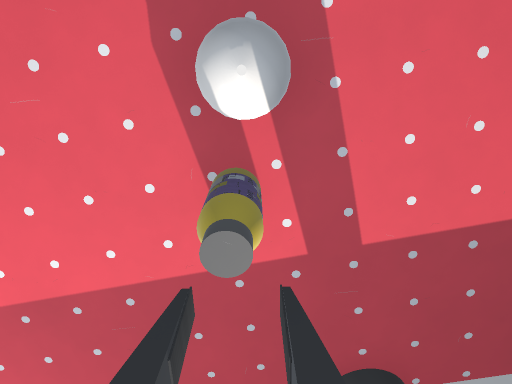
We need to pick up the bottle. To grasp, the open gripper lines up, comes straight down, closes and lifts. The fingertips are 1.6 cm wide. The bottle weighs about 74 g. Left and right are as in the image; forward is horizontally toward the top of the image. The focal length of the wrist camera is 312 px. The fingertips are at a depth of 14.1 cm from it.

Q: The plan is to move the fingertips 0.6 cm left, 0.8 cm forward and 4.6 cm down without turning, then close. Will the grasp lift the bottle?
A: Yes

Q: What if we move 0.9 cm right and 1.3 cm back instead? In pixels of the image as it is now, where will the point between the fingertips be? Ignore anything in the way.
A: (257, 322)

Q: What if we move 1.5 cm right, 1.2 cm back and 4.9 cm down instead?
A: (265, 262)

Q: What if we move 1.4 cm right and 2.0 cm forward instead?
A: (269, 262)

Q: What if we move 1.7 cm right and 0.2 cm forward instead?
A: (274, 296)

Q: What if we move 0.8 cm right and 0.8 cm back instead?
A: (254, 314)

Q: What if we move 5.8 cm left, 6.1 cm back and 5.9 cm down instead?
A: (159, 315)

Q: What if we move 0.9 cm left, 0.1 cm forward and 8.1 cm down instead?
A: (229, 221)

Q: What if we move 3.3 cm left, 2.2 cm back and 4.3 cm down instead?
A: (187, 282)
